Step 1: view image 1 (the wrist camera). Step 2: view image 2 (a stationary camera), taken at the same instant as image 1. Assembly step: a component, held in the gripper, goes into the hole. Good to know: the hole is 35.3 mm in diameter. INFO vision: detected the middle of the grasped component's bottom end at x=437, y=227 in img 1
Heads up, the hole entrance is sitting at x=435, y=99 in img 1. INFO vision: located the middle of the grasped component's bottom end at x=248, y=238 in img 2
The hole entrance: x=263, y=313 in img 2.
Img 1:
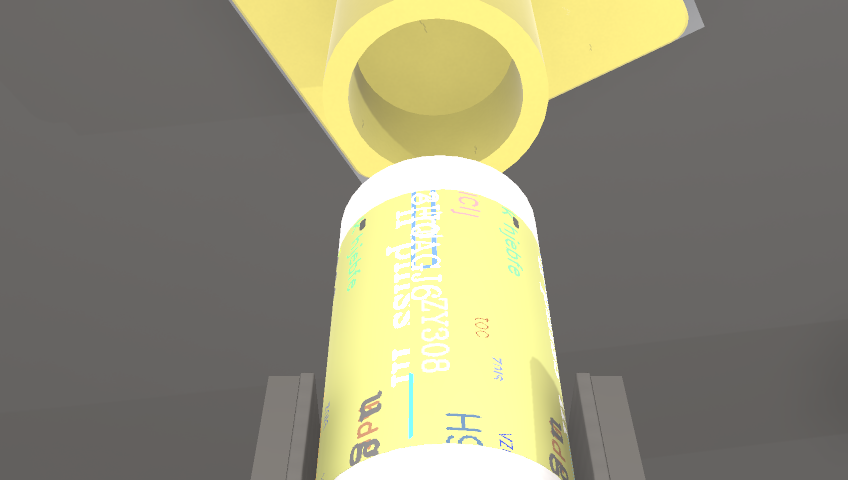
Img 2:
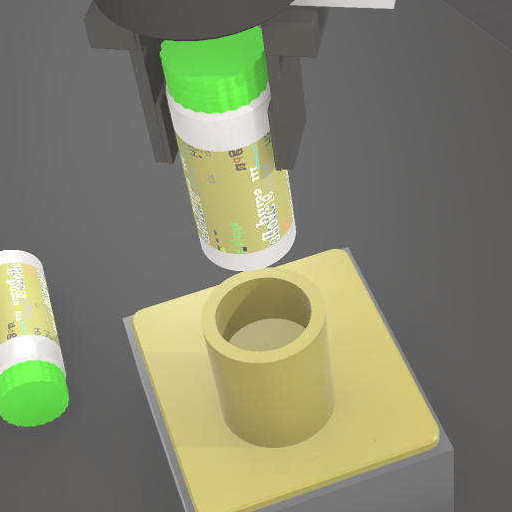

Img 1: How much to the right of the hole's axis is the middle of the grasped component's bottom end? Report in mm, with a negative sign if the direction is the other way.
-0.1
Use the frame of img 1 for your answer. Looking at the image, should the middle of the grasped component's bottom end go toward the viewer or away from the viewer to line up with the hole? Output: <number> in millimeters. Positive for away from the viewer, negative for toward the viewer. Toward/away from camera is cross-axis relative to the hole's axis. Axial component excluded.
-1.2
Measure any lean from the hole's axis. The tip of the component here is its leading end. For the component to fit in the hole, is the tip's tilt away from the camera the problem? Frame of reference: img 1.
No
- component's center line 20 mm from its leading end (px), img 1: x=440, y=311
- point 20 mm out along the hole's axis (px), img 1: x=436, y=154
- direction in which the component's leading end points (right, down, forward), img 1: [0.00, -0.65, 0.76]
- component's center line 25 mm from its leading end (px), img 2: x=239, y=187
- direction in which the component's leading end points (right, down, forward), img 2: [0.09, 0.62, 0.78]
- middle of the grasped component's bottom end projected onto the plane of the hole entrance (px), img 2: x=262, y=316
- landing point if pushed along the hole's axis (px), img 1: x=435, y=105
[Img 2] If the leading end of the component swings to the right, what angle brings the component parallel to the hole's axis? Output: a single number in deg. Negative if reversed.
0
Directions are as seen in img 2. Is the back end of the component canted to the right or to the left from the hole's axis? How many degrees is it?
0°
